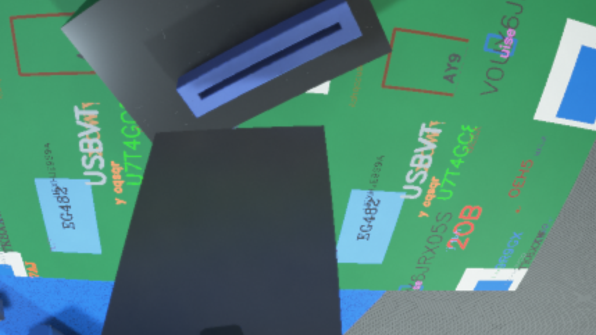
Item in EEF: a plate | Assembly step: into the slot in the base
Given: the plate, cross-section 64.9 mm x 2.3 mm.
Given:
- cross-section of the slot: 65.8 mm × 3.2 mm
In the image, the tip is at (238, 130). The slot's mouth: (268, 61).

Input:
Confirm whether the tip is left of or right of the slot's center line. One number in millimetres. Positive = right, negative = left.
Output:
-14.4
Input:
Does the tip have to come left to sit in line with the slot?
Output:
No
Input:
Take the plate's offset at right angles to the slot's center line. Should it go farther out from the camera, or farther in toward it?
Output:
Farther in toward the camera, 16.8 mm.
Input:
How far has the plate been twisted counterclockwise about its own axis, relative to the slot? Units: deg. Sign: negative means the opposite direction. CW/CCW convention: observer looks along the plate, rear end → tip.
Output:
-24.1
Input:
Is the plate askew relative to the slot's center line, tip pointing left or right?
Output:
Right
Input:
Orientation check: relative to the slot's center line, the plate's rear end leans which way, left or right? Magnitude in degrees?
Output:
Left, 5.1 degrees
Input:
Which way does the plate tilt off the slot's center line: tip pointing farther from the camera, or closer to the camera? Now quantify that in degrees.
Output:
Closer, 6.6 degrees
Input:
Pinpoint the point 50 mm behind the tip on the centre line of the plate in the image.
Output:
(229, 228)
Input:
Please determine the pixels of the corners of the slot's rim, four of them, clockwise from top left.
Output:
(197, 94), (338, 22), (341, 28), (201, 99)
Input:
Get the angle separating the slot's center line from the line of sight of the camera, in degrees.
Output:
22.7 degrees
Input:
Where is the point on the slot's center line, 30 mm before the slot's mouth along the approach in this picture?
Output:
(274, 92)
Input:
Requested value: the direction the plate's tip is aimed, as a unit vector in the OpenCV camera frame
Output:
[0.10, -0.75, 0.65]
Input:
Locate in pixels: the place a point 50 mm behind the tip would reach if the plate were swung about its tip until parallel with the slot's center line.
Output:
(241, 214)
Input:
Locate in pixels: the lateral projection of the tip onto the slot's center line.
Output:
(273, 87)
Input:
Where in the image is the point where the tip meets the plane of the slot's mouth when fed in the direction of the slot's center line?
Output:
(237, 100)
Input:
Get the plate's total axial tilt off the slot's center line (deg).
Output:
8.3 degrees
